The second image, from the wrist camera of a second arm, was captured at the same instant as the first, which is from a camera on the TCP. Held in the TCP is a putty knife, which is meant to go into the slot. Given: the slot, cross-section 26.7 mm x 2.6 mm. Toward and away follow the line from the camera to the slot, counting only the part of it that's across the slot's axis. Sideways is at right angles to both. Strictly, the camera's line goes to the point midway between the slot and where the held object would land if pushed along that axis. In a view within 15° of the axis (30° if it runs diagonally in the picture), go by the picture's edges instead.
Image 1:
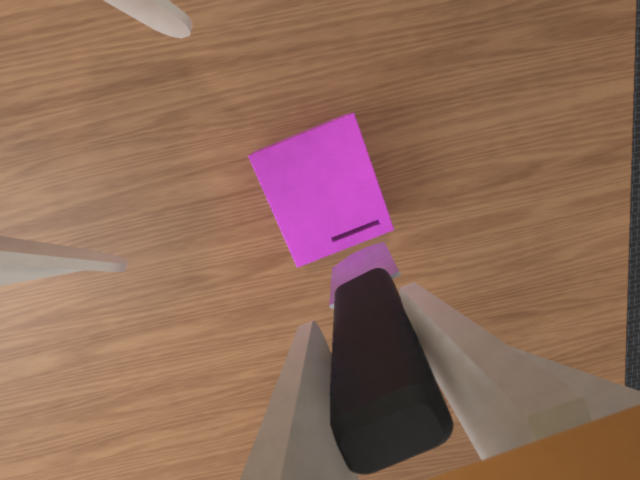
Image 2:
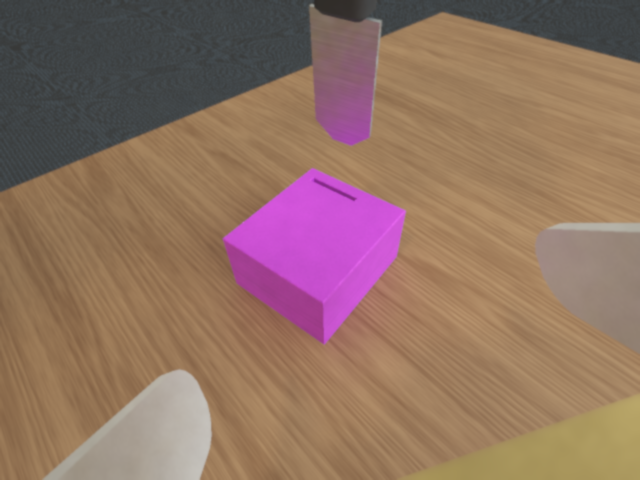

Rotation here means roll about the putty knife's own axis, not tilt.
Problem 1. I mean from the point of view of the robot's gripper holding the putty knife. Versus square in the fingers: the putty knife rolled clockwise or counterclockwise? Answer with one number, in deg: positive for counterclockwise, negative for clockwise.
7

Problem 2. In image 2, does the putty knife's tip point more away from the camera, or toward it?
away

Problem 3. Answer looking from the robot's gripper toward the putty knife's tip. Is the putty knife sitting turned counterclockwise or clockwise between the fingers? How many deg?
7° counterclockwise
